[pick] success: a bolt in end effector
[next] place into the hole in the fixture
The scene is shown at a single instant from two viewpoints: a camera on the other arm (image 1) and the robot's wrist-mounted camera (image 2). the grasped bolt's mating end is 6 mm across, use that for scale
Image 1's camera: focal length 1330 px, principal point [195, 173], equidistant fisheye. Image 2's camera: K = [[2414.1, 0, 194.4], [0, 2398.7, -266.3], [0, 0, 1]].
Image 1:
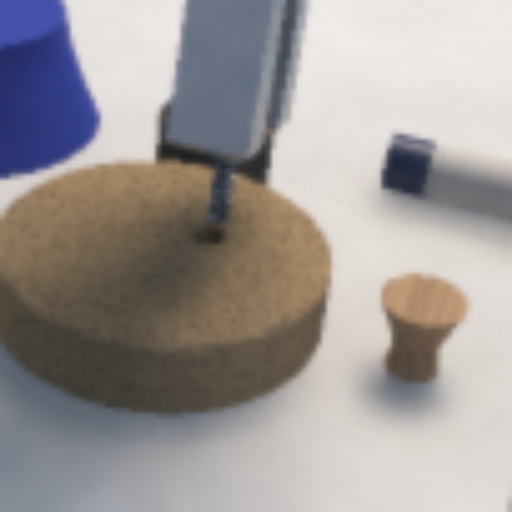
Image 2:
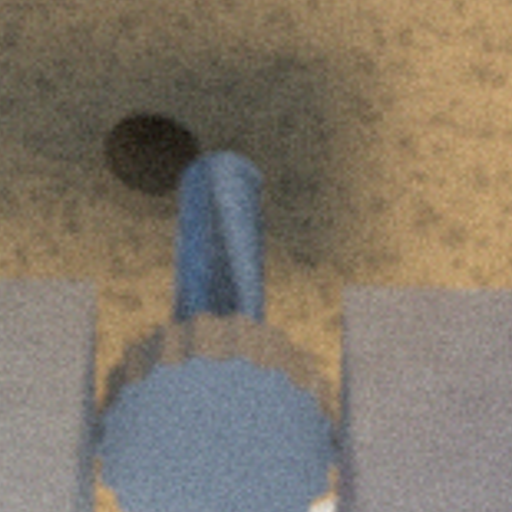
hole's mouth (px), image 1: [209, 235]
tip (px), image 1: [216, 220]
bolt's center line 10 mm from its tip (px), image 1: [222, 185]
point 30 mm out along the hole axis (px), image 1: [218, 135]
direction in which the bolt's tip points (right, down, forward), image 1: [-0.14, 0.92, 0.36]
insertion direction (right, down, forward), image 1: [-0.07, 0.86, 0.50]
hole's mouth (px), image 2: [148, 163]
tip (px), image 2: [221, 186]
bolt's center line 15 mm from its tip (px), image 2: [218, 321]
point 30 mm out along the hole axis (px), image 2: [44, 443]
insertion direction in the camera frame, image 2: [0.19, -0.39, 0.90]
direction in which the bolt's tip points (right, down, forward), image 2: [0.02, -0.40, 0.92]
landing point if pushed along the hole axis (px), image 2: [225, 173]
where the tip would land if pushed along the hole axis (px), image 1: [216, 225]
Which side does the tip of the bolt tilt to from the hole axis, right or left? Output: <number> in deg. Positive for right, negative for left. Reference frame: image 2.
-9
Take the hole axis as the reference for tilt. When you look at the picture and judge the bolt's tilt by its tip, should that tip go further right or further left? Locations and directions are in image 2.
The tip should go further right.
